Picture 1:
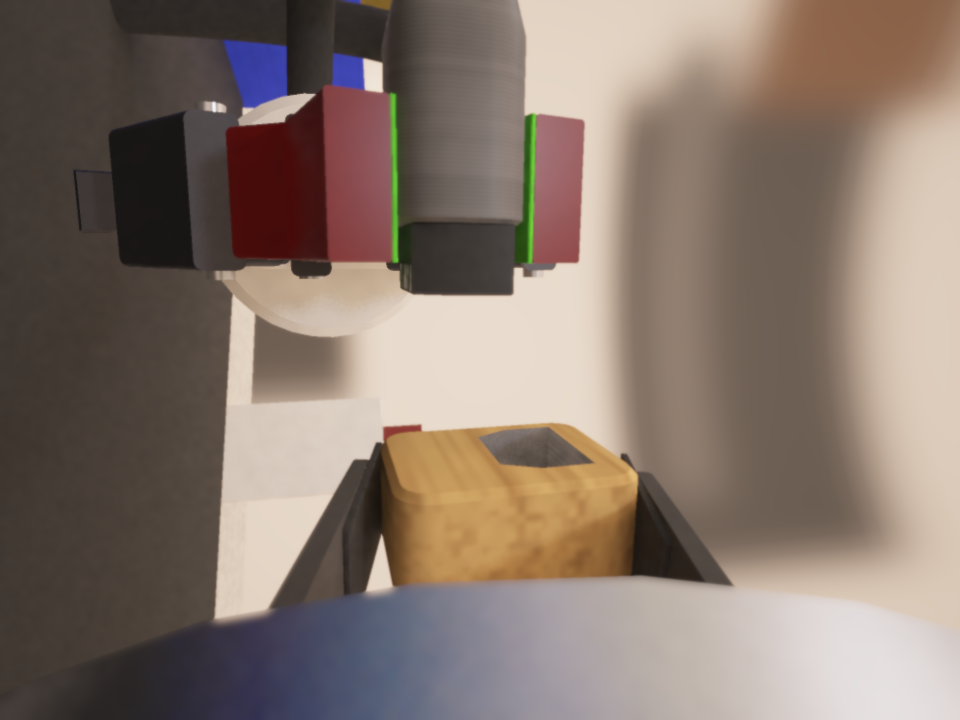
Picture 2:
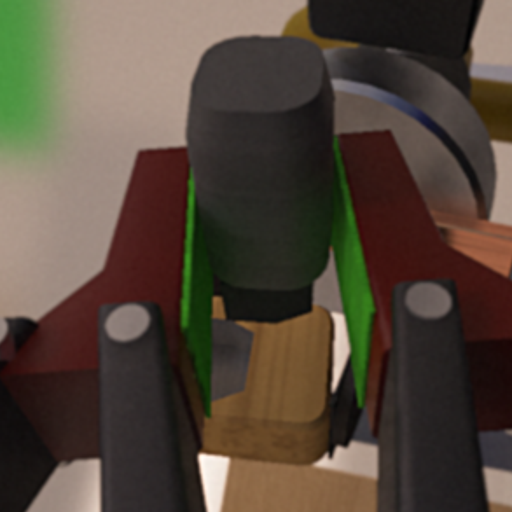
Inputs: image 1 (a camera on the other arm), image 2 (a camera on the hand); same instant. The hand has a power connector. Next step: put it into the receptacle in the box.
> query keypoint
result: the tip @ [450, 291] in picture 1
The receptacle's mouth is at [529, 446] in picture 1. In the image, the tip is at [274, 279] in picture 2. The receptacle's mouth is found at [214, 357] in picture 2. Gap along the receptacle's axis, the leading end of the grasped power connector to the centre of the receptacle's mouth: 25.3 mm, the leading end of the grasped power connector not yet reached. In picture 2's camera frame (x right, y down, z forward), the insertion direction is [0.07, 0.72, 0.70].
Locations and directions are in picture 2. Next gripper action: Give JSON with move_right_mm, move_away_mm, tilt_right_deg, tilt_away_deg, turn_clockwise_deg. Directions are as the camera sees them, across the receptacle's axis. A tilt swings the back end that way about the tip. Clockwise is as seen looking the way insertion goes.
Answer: {"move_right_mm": -12.9, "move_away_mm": 3.3, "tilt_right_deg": 0, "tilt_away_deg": 0, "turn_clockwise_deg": 0}
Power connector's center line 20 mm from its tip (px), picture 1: [451, 152]
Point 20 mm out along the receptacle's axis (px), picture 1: [533, 324]
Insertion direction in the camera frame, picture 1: [-0.01, 0.99, 0.17]
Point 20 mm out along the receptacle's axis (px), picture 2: [201, 295]
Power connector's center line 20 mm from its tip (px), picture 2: [267, 192]
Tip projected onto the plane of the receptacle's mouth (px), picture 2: [281, 361]
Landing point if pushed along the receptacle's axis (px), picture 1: [450, 453]
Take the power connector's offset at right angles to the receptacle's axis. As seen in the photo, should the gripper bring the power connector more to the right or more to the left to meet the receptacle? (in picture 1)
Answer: It should bring it more to the right.
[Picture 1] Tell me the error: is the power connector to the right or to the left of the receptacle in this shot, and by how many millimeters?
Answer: To the left, 12.7 millimeters
